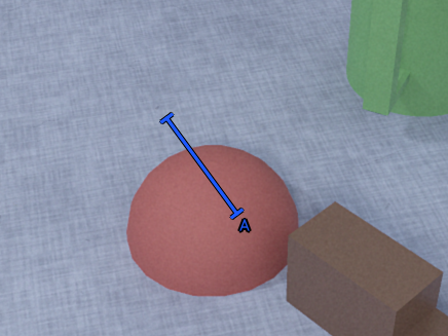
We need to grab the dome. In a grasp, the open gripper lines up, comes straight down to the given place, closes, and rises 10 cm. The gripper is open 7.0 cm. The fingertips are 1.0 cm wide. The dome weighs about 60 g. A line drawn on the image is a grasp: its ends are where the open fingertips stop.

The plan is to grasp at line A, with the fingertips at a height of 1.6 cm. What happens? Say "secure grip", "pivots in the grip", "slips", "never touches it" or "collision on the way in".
collision on the way in
